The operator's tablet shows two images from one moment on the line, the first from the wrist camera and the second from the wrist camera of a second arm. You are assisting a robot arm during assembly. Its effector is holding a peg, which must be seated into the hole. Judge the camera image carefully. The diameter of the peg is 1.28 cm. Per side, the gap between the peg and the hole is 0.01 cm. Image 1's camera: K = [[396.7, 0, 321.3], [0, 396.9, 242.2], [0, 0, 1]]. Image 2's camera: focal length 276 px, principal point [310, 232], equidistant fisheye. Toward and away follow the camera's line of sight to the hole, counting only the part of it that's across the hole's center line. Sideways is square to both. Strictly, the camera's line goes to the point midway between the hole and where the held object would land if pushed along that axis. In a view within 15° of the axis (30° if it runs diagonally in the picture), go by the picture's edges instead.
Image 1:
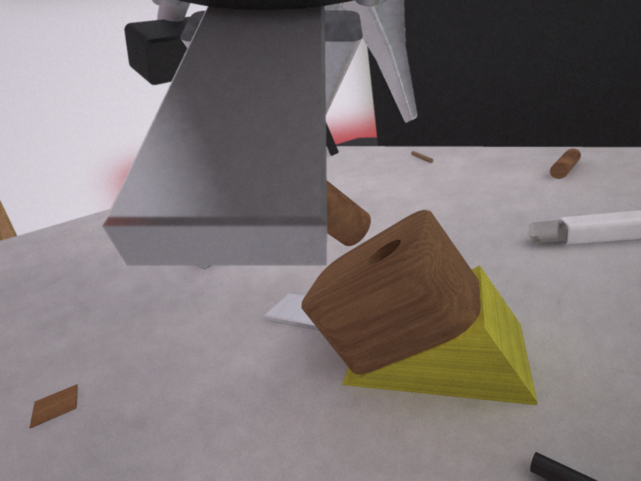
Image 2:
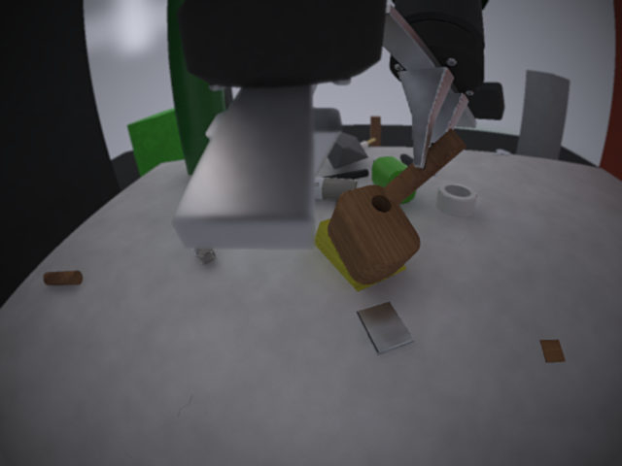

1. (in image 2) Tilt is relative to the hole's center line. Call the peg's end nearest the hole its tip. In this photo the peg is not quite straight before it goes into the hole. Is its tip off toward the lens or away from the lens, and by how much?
Toward the lens, 26°
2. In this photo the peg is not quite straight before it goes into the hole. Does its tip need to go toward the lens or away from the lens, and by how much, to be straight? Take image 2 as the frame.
Away from the lens, 26°
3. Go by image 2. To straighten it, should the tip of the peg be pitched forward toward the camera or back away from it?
The tip should be pitched back away from the camera.
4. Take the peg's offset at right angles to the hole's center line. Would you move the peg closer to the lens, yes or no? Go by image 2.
No
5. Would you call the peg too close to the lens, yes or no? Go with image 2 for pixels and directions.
Yes
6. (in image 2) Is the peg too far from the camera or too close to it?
Too close to the camera, by 1.5 mm.
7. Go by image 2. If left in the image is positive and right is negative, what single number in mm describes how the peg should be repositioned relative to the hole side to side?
+2.7 mm
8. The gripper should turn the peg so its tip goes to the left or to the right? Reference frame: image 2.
So the tip goes to the right.
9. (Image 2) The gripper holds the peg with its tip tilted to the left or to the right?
The tip is tilted to the left.
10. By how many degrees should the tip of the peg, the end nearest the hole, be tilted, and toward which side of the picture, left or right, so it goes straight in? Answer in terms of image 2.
17° to the right
